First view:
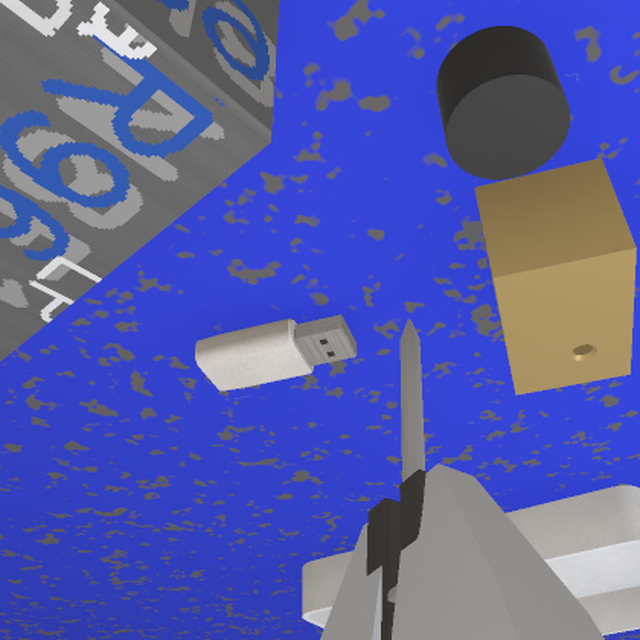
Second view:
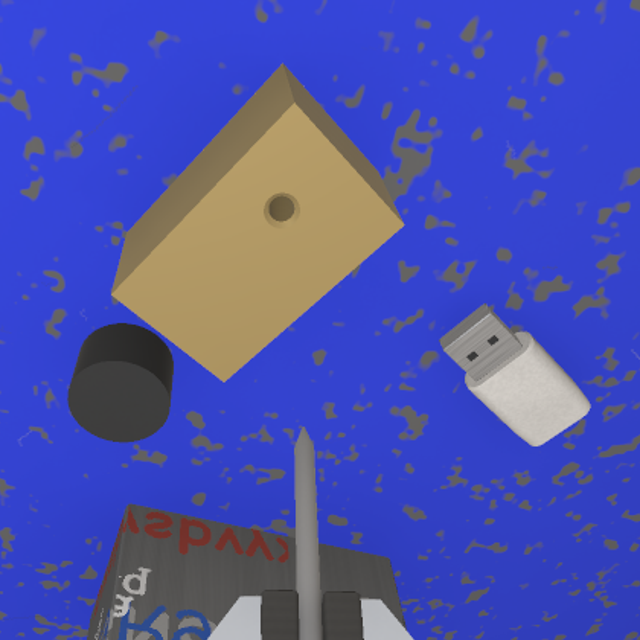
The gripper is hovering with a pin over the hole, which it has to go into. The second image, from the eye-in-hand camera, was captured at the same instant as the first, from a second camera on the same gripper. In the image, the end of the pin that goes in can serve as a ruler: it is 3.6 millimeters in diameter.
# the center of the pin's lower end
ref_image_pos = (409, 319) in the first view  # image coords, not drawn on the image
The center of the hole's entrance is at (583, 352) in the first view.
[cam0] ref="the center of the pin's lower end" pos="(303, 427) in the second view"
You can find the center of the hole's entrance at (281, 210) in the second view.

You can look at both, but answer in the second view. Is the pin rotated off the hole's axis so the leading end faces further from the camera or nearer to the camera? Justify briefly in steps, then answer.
Leading end at (303, 427)
30 mm back along its center line: (307, 563)
If it were straight, that would be at (321, 549)
The difference has a component of 13.1 px further from the camera
At about 4.3 px/mm, that's 13.1 / 4.3 = 3.0 mm
Its rear end leans asin(3.0 / 30) = 6° that way, so its leading end points nearer to the camera
Answer: Nearer
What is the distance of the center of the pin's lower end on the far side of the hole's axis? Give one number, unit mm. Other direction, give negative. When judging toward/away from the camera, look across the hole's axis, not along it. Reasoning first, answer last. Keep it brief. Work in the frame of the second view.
The second view: leading end at (303, 427), hole at (281, 210)
The first view: leading end at (409, 319), hole at (583, 352)
Let g be the gap along the axis, d the offset away from the second view's camera, and s the offset to the right in the second view
s ≈ -1.9 mm
In the second view it looks 38.4 mm out along the axis: 0.37 g + 0.93 d + 0.02 s = 38.4
In the first view it looks -13.9 mm out along the axis: 0.83 g - 0.38 d + 0.4 s = -13.9
Solving: g = 2.6 mm, d = 40.3 mm
Answer: 40.3
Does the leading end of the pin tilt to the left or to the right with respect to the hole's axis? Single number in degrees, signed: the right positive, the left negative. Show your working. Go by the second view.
Leading end at (303, 427)
30 mm back along its center line: (307, 563)
If it were straight, that would be at (321, 549)
The difference has a component of 15.6 px to the left
At about 6.48 px/mm, that's 15.6 / 6.48 = 2.4 mm
Its rear end leans asin(2.4 / 30) = 5° that way, so its leading end points to the right
Answer: 5
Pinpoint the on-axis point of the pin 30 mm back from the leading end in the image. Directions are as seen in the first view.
(413, 455)
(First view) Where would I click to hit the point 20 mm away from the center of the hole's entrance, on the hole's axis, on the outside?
(608, 437)
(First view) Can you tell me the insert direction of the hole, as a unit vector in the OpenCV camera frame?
[-0.06, -0.79, 0.61]
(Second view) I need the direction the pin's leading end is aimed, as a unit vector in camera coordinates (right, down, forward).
[0.01, -0.72, 0.70]
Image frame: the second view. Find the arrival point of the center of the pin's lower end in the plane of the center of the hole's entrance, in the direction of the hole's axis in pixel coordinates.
(302, 419)
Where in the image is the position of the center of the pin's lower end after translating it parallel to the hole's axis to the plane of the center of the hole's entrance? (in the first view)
(408, 309)
